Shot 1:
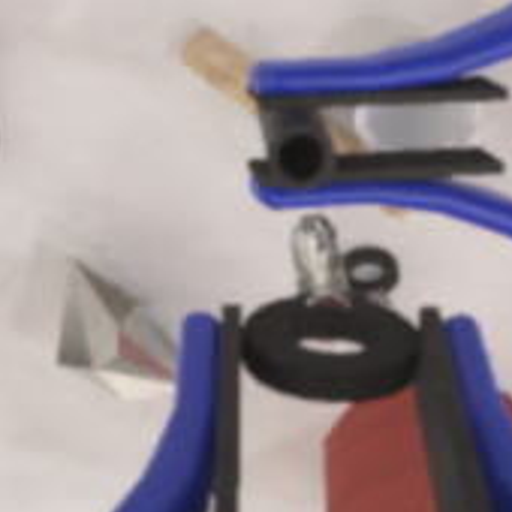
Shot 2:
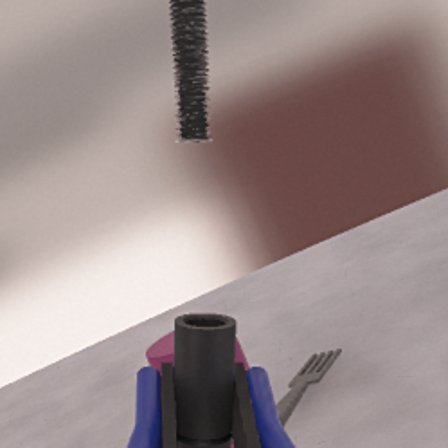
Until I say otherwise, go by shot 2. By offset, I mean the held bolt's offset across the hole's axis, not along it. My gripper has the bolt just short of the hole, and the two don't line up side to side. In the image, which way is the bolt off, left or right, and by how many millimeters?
Left, 2.2 mm
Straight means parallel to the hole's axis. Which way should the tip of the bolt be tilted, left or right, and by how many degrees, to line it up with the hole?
Left, 3 degrees
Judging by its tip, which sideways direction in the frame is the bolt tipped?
Right
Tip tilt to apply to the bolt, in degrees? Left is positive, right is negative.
+3°
